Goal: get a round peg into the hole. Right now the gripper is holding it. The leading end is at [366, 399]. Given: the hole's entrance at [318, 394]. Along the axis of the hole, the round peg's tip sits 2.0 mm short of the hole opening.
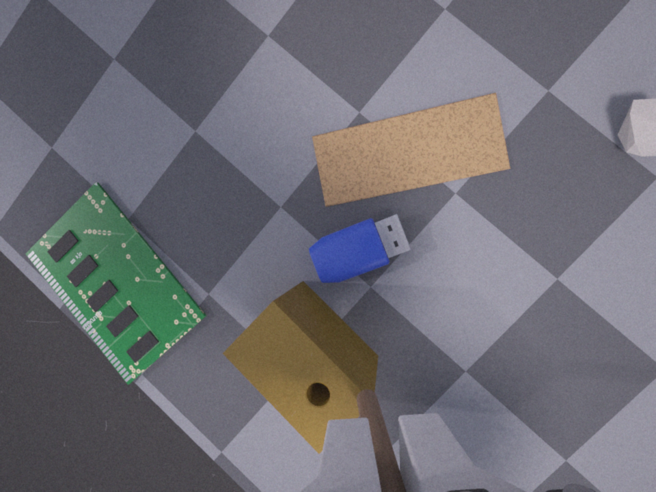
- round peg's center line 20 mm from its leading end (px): [376, 436]
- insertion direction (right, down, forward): [0.16, -0.05, 0.99]

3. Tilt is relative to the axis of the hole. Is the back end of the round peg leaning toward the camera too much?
Yes

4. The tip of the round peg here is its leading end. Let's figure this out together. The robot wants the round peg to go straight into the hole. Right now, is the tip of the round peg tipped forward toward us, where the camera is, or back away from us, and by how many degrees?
Back away from us, 3 degrees.
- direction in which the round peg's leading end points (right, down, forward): [-0.01, -0.05, 1.00]
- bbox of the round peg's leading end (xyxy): [356, 389, 377, 409]
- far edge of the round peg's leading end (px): [364, 409]

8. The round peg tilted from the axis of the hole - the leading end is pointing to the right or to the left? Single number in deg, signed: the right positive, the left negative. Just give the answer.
-9

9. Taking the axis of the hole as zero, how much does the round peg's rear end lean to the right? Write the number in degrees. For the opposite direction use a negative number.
9

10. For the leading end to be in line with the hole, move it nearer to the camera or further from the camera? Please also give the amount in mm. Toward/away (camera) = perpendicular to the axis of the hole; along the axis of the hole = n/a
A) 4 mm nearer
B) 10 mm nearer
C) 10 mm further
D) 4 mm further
D

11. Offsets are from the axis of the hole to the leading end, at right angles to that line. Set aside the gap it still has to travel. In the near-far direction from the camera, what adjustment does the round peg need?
Move it farther from the camera.
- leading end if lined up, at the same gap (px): [316, 397]
